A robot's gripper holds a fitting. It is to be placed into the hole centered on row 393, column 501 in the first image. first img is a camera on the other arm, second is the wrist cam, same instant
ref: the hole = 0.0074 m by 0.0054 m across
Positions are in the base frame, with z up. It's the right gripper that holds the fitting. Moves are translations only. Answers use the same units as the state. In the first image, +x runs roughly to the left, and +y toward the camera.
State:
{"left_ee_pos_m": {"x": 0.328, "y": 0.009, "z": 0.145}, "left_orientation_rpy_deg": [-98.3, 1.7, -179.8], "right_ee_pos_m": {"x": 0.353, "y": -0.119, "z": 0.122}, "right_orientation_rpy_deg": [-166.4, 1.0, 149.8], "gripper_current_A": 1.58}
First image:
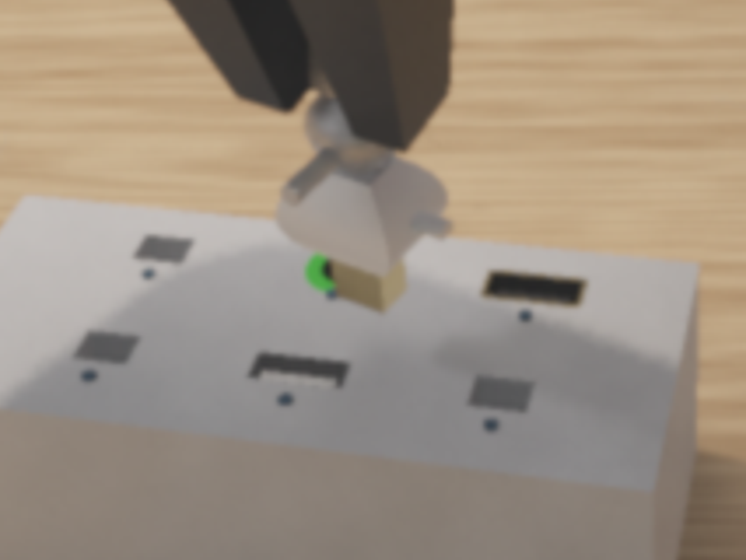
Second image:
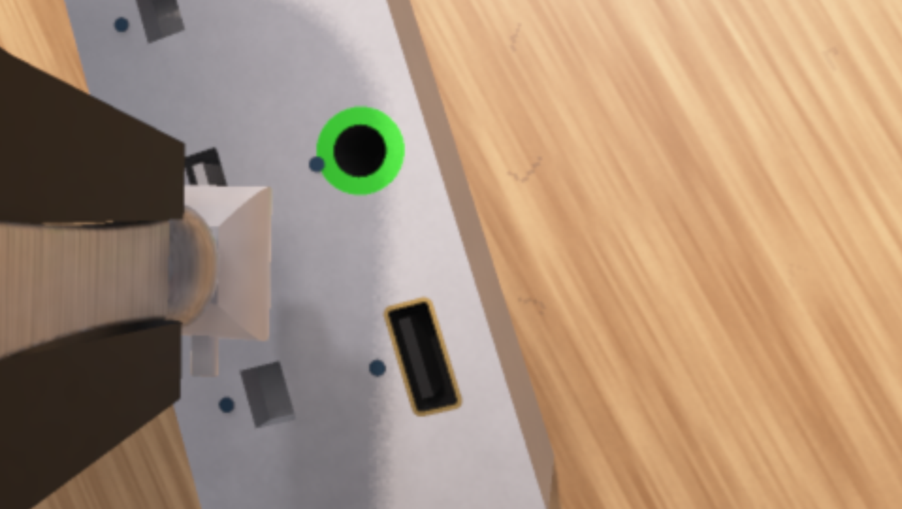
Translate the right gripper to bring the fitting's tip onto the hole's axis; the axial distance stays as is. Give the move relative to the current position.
{"x": -0.015, "y": 0.008, "z": 0.000}
